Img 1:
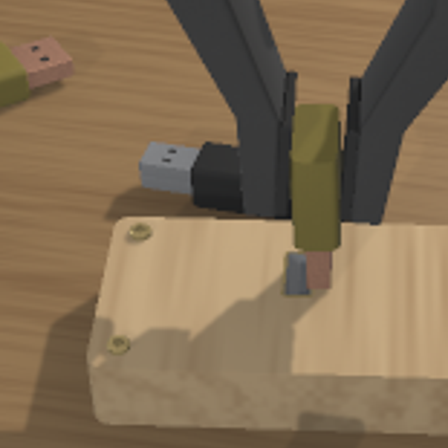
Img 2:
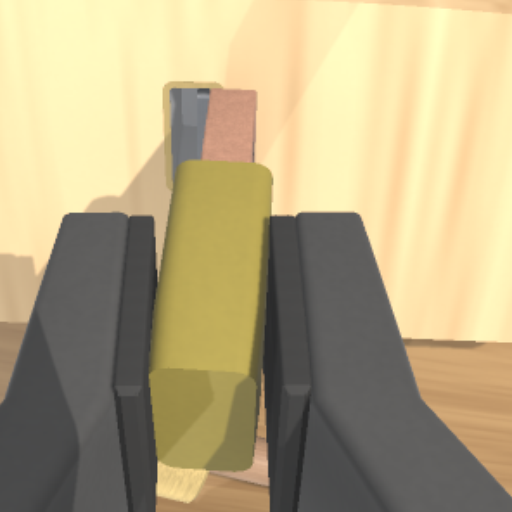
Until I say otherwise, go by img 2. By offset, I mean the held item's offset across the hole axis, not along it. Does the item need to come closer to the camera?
No.
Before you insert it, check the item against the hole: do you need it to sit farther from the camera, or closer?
Farther
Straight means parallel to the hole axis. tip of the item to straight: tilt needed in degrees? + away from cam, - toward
+8°
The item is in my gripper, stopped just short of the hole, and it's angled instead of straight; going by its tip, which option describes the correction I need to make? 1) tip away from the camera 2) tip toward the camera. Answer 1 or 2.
1
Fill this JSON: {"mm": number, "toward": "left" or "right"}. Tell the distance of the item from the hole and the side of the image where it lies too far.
{"mm": 4, "toward": "right"}
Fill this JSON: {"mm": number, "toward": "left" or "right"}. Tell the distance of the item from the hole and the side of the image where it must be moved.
{"mm": 4, "toward": "left"}
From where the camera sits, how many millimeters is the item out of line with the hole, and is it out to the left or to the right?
4 mm, to the right
